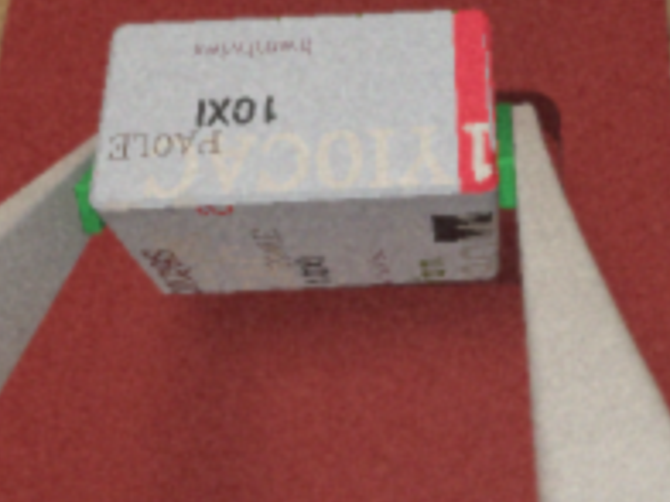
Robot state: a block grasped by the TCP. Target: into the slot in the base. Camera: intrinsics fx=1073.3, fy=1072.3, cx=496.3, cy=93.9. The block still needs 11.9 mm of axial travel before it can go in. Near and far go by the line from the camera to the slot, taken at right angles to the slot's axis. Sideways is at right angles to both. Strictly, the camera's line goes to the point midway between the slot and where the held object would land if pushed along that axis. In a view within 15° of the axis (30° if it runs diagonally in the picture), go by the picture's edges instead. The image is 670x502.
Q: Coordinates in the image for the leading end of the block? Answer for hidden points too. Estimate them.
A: (331, 204)
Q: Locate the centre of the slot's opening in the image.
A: (392, 186)
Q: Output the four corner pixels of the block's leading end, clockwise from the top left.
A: (180, 138), (484, 124), (492, 274), (165, 290)
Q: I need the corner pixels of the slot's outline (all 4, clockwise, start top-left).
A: (231, 97), (559, 89), (566, 284), (213, 290)
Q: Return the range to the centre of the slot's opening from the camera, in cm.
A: 17.4 cm
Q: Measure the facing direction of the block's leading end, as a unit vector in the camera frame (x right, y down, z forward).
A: [0.00, 0.49, 0.87]
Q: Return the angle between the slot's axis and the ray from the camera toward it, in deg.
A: 19.6
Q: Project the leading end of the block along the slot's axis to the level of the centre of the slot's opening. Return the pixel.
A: (344, 226)
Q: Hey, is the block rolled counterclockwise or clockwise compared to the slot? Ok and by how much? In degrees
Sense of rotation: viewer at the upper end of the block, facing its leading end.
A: 2.6 deg counterclockwise
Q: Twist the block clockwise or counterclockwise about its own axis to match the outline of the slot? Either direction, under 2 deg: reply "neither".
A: clockwise
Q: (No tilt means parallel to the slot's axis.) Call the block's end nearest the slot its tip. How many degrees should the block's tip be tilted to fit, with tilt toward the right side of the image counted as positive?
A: 4.7°
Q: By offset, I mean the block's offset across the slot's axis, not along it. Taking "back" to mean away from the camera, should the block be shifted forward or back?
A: back
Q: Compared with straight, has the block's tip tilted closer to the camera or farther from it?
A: Closer to the camera.
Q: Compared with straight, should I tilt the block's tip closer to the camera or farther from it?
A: Farther from the camera.
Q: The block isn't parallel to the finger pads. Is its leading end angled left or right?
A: left
